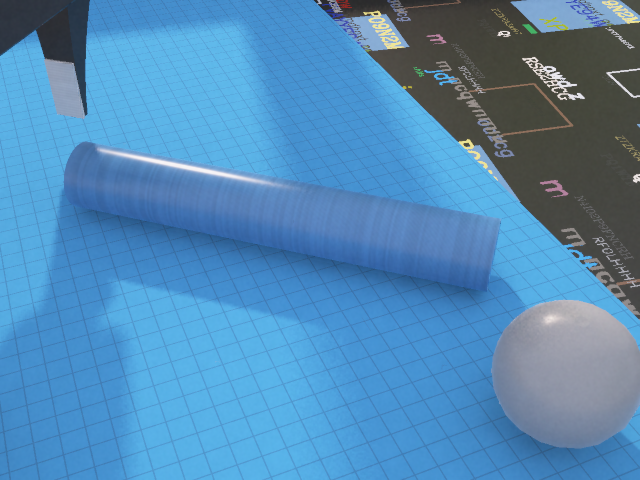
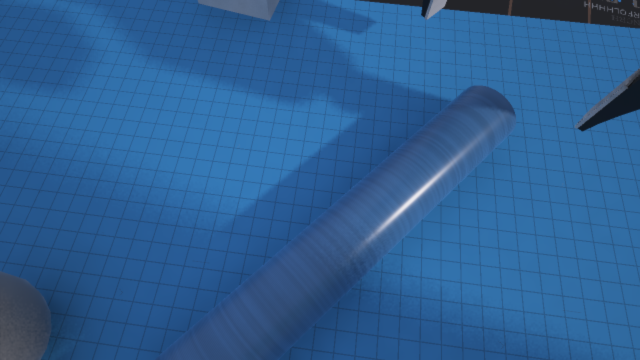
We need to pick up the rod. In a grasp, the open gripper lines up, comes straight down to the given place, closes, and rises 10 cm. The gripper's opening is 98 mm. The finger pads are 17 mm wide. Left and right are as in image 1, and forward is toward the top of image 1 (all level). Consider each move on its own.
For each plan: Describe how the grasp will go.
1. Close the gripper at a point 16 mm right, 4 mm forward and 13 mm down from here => The fingers miss it, and close on air.
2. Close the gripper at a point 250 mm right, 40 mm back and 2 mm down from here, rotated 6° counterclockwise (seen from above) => The fingers miss it, and close on air.
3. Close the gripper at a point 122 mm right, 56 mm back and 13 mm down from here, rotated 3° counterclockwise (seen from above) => It's held firmly, and lifts cleanly.
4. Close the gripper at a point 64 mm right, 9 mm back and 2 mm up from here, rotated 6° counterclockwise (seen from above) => It slips out of the fingers as they lift.
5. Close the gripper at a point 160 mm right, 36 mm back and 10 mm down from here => It's held firmly, and lifts cleanly.
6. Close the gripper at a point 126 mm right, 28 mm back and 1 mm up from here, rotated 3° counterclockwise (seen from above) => It slips out of the fingers as they lift.
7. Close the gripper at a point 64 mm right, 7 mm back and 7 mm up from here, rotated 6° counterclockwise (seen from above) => It slips out as the fingers close.
